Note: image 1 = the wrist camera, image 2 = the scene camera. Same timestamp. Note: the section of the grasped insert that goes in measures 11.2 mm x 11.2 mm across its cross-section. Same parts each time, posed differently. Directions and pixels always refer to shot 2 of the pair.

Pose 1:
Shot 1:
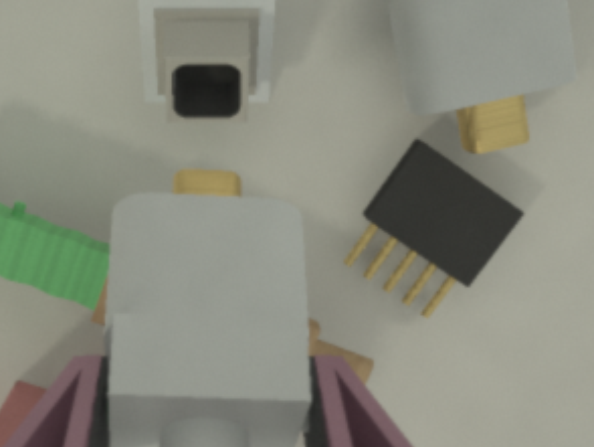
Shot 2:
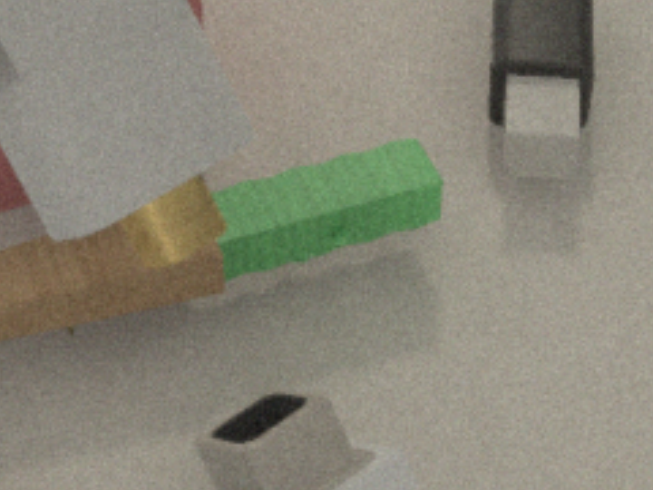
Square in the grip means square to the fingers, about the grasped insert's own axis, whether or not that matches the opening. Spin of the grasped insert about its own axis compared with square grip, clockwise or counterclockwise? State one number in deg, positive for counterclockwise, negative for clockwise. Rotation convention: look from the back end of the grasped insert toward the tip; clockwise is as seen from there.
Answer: -4
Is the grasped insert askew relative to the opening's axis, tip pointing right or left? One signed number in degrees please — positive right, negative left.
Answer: 2
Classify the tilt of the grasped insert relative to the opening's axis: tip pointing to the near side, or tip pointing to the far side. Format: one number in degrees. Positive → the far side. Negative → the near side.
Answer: -5
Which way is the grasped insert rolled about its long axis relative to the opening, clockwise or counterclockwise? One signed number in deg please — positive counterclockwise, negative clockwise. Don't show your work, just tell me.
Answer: -4
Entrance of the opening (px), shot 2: (258, 417)
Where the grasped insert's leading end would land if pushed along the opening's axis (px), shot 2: (269, 419)
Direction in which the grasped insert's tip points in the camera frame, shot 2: [0.45, 0.87, 0.19]

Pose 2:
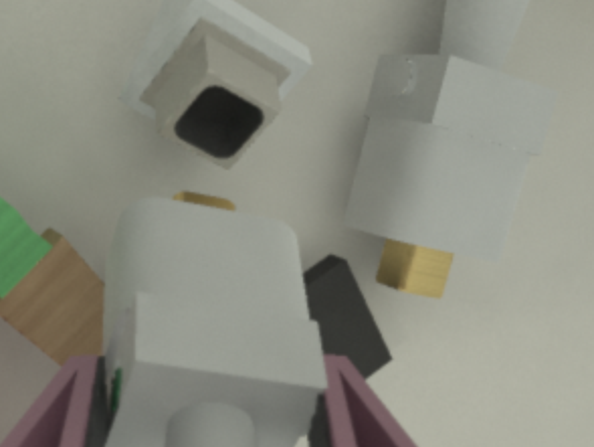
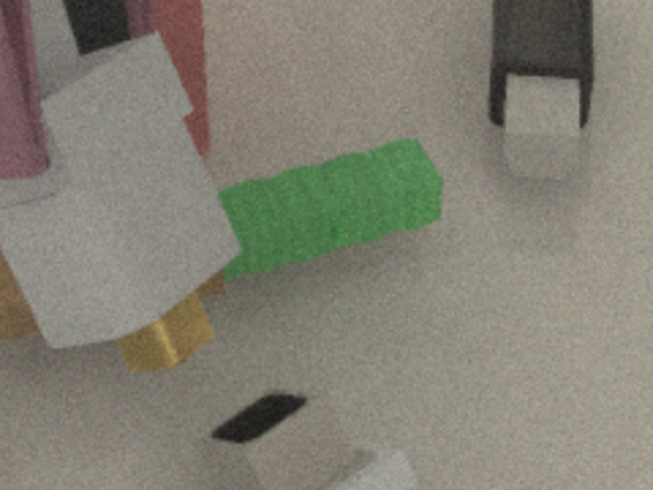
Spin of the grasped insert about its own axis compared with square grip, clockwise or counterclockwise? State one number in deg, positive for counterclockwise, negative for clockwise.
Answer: -16
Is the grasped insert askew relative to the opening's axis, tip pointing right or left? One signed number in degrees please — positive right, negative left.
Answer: -1
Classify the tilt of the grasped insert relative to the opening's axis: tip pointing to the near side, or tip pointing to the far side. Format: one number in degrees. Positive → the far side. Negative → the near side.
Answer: 0
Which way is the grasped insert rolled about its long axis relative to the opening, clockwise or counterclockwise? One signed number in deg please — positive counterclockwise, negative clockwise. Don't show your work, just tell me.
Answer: 19
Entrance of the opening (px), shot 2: (258, 417)
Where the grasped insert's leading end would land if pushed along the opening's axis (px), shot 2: (206, 420)
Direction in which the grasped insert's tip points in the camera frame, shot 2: [0.39, 0.88, 0.27]
